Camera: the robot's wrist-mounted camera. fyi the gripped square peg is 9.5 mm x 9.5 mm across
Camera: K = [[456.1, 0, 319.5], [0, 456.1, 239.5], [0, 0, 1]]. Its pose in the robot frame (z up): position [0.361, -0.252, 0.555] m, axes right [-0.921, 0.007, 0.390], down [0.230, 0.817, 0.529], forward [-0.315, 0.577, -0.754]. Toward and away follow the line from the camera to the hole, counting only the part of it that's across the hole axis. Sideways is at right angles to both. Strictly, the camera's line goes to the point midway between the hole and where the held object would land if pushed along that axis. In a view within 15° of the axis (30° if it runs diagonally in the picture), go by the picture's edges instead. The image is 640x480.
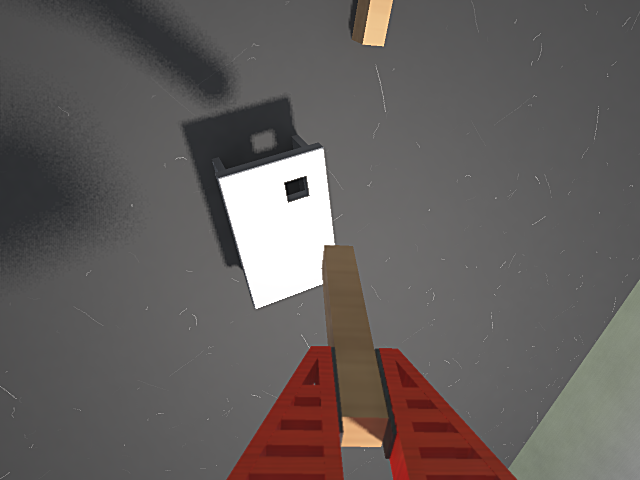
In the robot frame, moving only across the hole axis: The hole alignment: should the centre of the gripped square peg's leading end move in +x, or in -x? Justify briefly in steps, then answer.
Move right ≈ 3.6 mm, along [-0.86, -0.50, 0.00]
Move away from the camera ≈ -1.7 mm, along [-0.50, 0.86, 0.00]
x: 3.6 × -0.86 + -1.7 × -0.5 = -2.2 mm
So: -x

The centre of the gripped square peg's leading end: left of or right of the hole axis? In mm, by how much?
left, 3.6 mm

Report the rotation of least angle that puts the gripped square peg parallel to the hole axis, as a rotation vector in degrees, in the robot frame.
[-4, -20, 0]

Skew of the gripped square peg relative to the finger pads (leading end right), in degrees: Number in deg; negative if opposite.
0

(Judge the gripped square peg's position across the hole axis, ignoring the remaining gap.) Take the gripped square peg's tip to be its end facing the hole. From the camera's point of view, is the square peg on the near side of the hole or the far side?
The far side.

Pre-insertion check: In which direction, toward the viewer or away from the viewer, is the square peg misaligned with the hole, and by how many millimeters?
Away from the viewer, 1.7 mm

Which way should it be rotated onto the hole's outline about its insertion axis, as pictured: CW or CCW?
CCW

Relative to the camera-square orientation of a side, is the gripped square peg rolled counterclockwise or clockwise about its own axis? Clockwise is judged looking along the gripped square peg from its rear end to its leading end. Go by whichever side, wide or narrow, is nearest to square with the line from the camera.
clockwise

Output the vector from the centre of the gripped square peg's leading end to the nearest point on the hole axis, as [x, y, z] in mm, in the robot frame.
[-2.2, -3.3, 0.0]

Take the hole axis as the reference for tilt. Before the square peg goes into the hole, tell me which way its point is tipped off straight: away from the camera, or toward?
Away

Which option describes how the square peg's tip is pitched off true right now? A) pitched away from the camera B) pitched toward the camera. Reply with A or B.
A

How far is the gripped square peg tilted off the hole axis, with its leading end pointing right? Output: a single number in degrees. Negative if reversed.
15

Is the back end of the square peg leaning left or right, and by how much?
Left, 15°
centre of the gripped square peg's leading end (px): (336, 257)
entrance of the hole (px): (297, 189)
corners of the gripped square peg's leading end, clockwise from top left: (323, 244), (353, 245), (349, 269), (321, 268)
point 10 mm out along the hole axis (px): (306, 201)
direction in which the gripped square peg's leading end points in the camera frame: [-0.05, -0.52, 0.85]
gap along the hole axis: 42.9 mm
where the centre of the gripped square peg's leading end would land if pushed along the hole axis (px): (292, 197)
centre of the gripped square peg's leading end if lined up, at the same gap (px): (343, 247)
